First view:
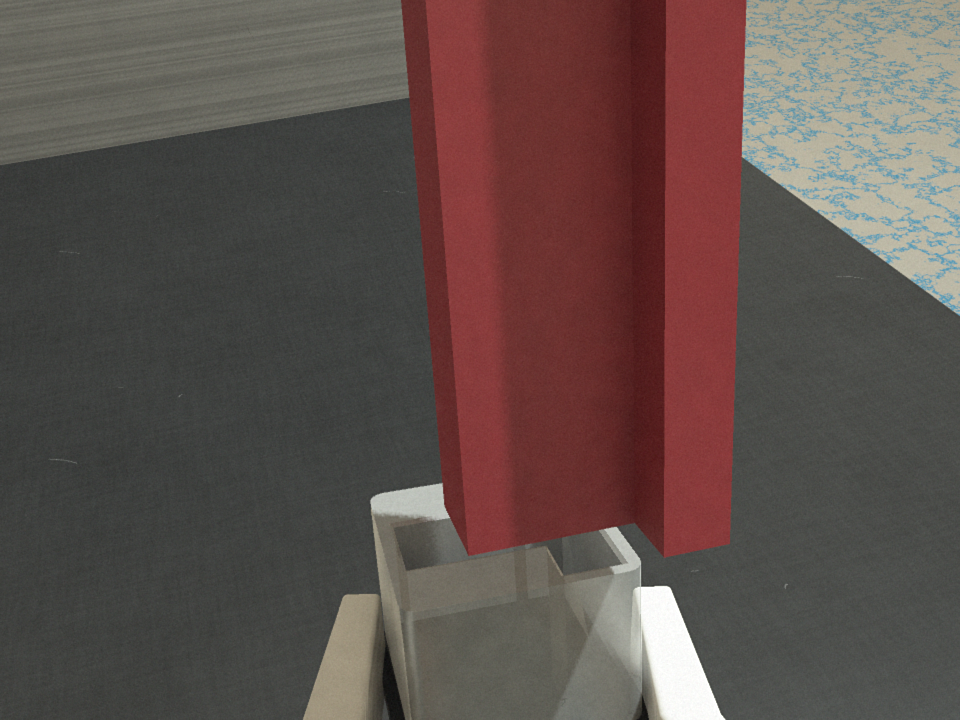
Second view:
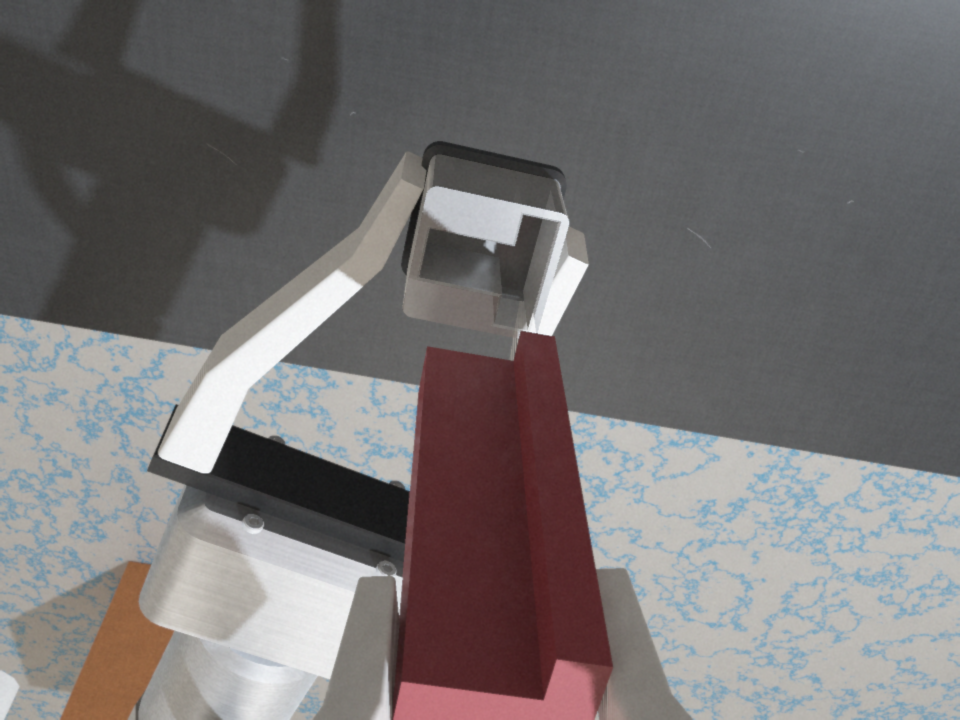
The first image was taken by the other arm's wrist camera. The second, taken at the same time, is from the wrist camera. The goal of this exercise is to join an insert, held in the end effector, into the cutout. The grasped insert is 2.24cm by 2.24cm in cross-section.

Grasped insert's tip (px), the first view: (568, 508)
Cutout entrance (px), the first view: (495, 528)
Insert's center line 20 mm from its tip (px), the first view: (561, 311)
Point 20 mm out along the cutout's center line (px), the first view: (485, 368)
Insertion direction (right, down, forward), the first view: [0.06, 0.93, 0.35]
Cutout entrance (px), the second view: (484, 266)
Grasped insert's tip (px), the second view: (482, 378)
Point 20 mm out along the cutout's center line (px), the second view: (485, 312)
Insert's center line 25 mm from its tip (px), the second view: (484, 454)
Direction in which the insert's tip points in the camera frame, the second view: [-0.01, -0.47, 0.88]
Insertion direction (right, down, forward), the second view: [-0.01, -0.47, 0.88]
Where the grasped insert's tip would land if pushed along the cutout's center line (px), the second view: (481, 350)
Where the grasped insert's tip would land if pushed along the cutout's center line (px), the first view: (571, 606)
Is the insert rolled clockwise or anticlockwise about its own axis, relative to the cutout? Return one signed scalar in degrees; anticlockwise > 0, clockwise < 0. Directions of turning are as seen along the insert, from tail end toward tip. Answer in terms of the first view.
2
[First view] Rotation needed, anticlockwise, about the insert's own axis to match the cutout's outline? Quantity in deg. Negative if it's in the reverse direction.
-2
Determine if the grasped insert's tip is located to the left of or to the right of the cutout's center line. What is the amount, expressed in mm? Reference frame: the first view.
8 mm right
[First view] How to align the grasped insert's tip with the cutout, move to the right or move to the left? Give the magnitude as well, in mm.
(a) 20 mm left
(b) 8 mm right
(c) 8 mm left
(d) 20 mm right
c
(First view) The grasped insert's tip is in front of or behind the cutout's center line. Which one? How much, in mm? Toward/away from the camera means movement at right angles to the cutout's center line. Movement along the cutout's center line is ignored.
16 mm in front
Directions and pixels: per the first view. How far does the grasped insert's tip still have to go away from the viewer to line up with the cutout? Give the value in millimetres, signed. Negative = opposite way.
16
